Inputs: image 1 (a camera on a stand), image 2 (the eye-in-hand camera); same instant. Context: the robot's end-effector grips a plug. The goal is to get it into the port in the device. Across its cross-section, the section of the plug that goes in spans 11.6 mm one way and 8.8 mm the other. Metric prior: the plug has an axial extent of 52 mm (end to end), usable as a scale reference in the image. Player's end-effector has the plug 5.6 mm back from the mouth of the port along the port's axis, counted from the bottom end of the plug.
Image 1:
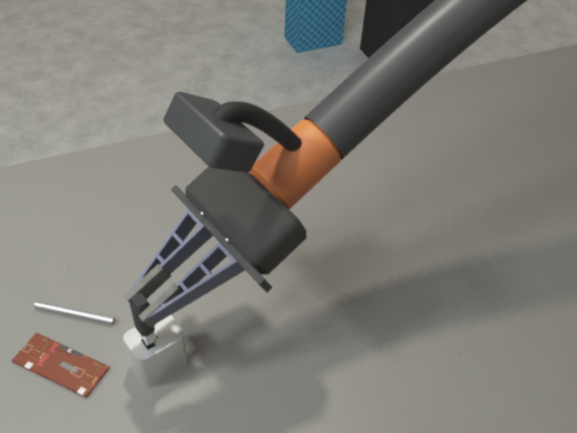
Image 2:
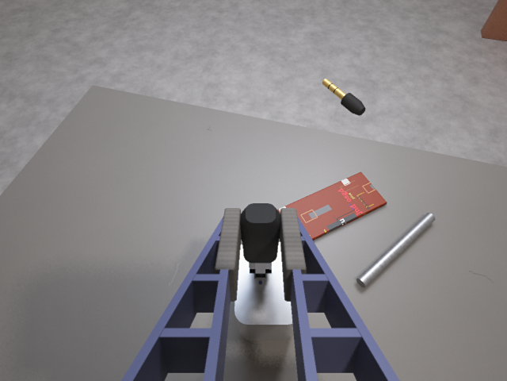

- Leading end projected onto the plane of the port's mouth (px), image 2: (260, 267)
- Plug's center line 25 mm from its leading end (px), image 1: (143, 320)
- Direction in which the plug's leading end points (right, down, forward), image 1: [-0.03, 0.70, 0.71]
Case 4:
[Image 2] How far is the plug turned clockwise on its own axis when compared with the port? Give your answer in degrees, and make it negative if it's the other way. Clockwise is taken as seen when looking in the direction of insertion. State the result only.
0
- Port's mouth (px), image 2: (260, 267)
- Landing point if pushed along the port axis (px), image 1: (148, 342)
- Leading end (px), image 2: (260, 263)
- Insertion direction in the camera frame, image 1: [-0.04, 0.70, 0.71]
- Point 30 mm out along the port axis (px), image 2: (260, 243)
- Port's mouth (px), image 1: (148, 342)
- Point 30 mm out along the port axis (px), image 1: (143, 320)
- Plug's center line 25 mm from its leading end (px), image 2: (260, 242)
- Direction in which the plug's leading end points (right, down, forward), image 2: [0.00, 0.56, 0.83]
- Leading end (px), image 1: (147, 338)
